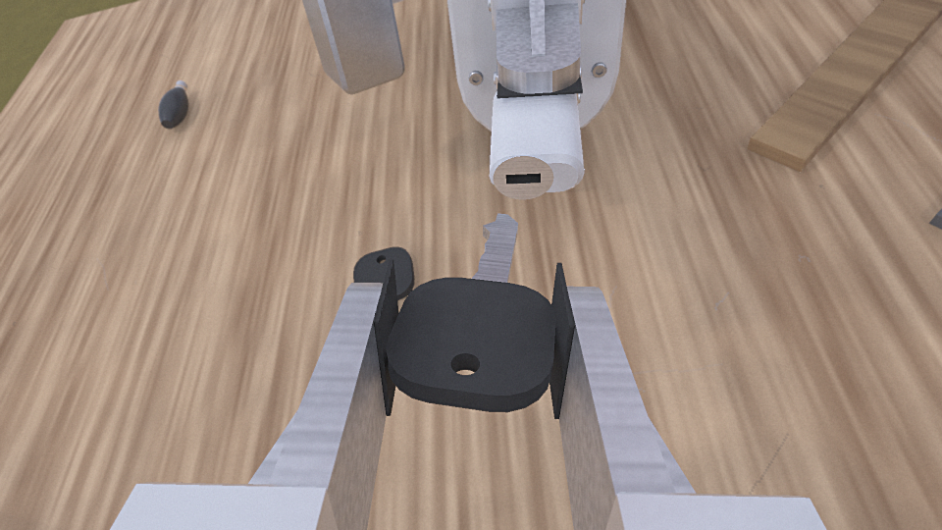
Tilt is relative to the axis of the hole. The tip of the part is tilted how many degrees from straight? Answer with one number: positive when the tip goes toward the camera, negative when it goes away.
-18°

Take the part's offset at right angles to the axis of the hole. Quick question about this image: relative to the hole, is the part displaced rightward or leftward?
It's displaced leftward.

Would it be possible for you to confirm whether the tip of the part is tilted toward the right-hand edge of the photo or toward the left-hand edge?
It is tilted toward the right-hand edge.

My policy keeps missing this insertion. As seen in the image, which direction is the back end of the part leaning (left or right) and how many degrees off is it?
Left, 6 degrees

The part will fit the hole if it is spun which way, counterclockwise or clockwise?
counterclockwise
